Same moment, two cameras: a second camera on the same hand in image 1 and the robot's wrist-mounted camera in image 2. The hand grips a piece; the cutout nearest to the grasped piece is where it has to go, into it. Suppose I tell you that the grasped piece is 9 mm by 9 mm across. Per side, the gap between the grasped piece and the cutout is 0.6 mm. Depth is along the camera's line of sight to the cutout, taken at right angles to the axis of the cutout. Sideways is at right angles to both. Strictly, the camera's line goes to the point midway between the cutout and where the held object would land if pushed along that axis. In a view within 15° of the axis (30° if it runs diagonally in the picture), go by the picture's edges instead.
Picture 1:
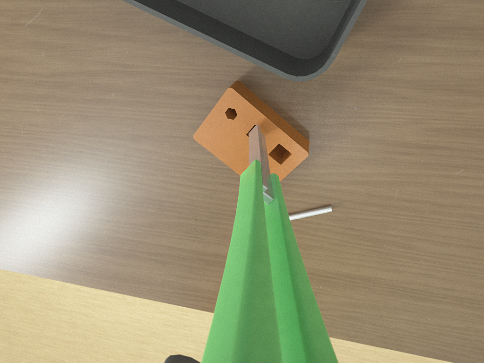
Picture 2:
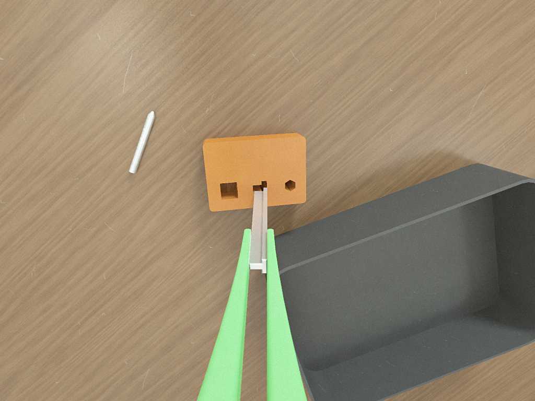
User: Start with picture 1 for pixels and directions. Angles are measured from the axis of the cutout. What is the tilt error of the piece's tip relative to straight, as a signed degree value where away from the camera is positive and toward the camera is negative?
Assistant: +7°
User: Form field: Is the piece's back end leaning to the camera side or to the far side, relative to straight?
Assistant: The back end leans 7° to the camera side.
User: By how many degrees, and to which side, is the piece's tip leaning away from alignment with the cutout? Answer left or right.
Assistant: 11 degrees, left
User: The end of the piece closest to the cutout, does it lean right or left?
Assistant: It leans left.
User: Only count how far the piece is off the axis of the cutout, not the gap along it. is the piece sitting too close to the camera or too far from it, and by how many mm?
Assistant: too close to the camera, 3.0 mm
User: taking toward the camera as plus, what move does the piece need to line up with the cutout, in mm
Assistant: -3.0 mm
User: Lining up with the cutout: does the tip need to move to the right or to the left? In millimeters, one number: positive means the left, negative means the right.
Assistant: +0.6
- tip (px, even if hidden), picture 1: (257,132)
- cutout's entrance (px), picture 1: (256,134)
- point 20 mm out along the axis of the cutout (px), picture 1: (250,146)
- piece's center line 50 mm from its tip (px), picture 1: (261,166)
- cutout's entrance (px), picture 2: (260,188)
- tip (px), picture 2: (260,193)
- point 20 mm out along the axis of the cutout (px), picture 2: (263,197)
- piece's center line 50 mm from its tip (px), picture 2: (259,232)
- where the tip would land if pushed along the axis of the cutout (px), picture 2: (260,192)
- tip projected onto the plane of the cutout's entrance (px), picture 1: (258,131)
